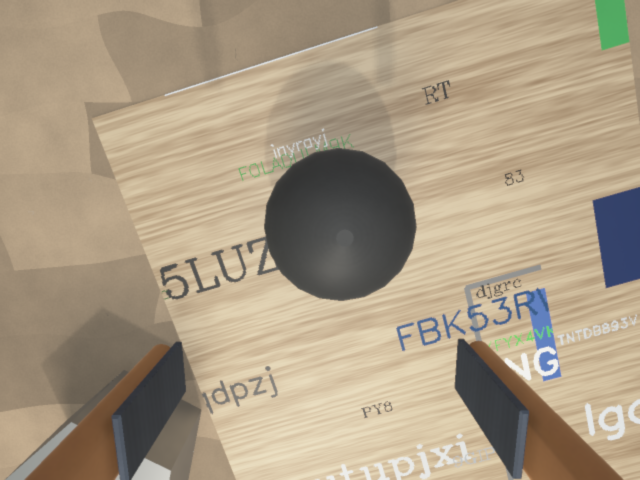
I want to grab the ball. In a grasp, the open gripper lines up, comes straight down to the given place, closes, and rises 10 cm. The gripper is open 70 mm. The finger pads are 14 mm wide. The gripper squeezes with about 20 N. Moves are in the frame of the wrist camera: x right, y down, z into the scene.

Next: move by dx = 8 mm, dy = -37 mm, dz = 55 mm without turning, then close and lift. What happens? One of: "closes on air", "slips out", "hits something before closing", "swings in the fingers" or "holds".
holds

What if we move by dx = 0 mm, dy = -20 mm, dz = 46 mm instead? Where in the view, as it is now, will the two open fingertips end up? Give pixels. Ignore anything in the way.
(231, 272) and (409, 271)

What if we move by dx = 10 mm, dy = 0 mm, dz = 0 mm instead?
(221, 366) and (492, 363)

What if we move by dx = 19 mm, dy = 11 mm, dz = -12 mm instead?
(247, 434) and (559, 430)

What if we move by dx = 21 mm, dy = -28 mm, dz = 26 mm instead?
(278, 253) and (486, 251)
